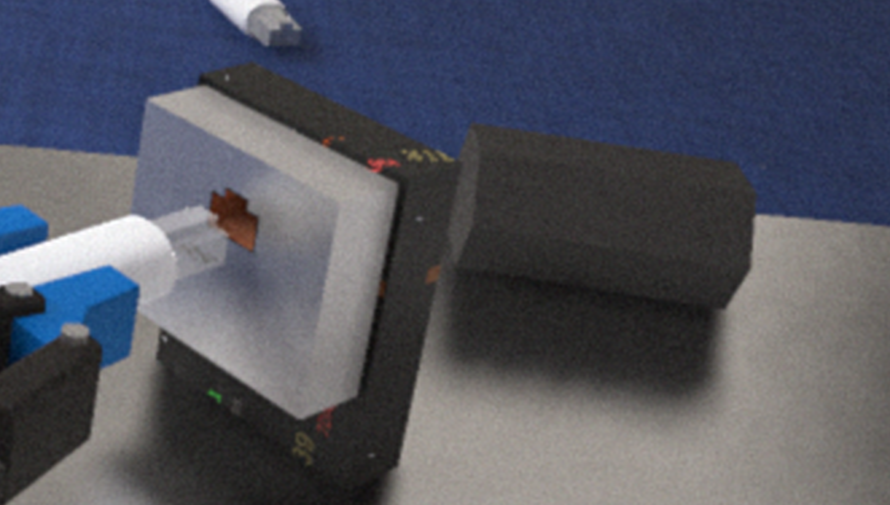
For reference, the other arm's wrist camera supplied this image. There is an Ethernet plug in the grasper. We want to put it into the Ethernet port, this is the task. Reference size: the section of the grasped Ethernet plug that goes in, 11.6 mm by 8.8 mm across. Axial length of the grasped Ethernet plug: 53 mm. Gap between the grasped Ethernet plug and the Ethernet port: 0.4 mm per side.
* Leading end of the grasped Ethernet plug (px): (206, 235)
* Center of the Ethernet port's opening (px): (232, 221)
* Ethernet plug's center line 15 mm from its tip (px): (148, 255)
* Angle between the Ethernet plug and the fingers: 4 degrees
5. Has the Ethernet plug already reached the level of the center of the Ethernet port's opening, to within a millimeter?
No
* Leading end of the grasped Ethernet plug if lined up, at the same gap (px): (208, 228)
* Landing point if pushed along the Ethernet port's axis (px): (231, 228)
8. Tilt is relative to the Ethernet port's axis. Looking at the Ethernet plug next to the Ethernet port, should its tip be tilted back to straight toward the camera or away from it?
Its tip should be tilted back away from the camera.
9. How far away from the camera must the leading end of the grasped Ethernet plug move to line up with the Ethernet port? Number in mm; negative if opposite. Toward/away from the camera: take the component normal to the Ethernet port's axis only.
-1
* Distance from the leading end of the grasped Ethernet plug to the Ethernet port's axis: 1 mm
